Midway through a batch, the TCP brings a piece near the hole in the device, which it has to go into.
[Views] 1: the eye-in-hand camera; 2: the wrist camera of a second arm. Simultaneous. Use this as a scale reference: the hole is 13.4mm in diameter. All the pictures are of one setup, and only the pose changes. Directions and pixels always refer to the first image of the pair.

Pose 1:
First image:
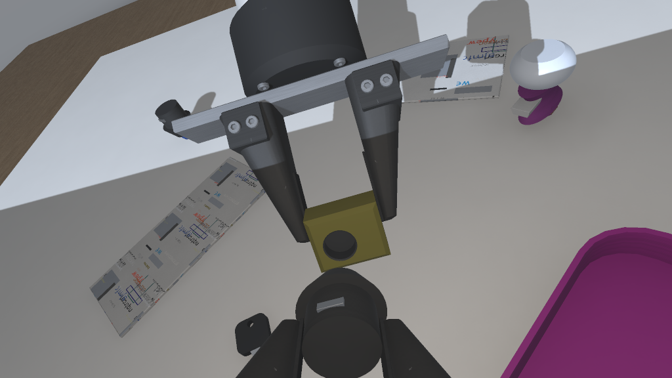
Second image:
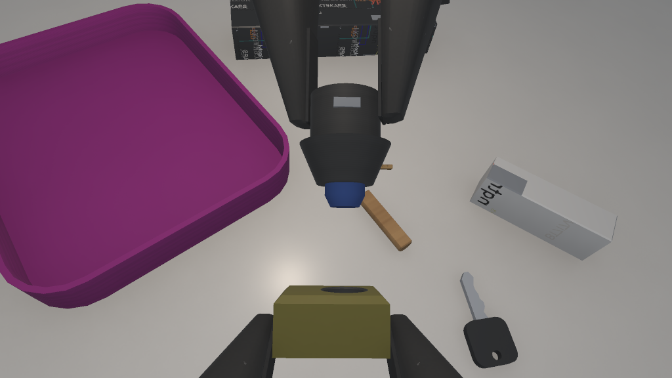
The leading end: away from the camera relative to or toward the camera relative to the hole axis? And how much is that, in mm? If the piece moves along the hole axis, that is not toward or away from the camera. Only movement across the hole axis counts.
0 mm

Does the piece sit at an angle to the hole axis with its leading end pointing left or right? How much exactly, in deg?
0°

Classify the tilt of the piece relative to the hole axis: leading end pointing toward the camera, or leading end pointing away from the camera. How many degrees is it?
0°

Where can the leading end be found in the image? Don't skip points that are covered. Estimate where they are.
(340, 278)

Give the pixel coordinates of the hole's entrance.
(340, 245)

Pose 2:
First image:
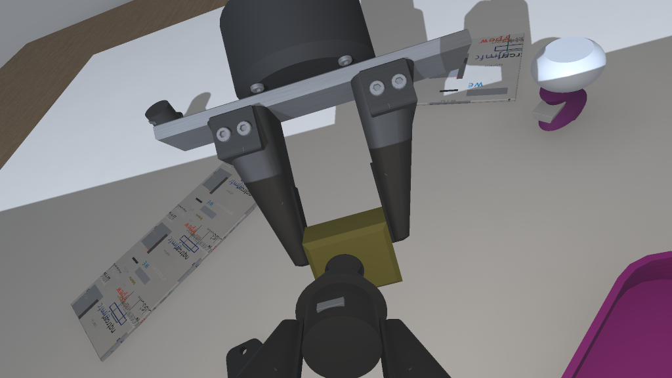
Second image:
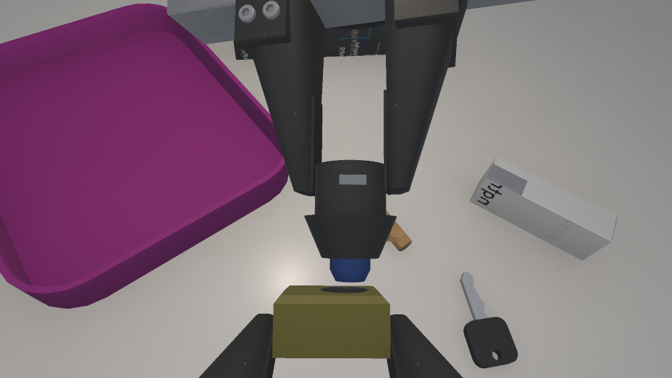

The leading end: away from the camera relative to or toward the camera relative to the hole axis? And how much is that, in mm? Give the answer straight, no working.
away, 1 mm

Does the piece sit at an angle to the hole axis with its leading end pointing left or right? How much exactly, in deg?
0°

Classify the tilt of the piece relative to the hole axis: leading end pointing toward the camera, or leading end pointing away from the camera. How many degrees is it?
0°

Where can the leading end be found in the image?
(340, 278)

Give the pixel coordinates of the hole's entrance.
(344, 271)

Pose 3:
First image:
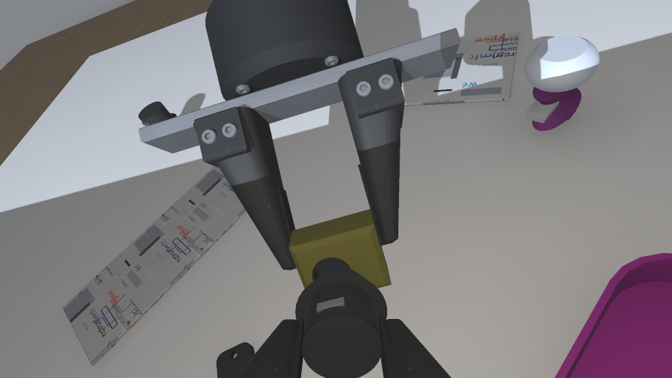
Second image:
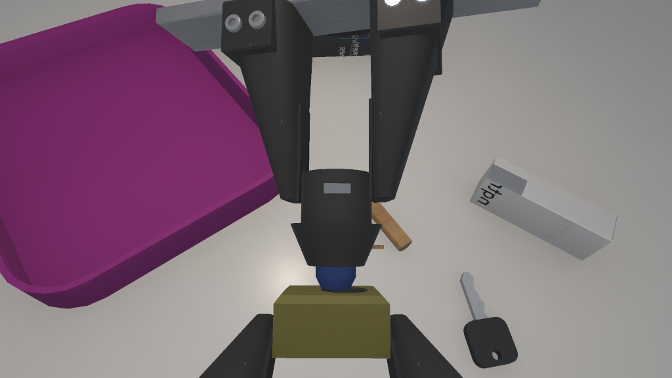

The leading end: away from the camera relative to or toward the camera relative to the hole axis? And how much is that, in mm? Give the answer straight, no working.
away, 1 mm

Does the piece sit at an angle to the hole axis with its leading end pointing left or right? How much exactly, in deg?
0°

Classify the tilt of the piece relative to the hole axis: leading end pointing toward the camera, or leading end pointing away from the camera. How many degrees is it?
0°

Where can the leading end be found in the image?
(340, 278)

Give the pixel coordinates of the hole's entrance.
(332, 275)
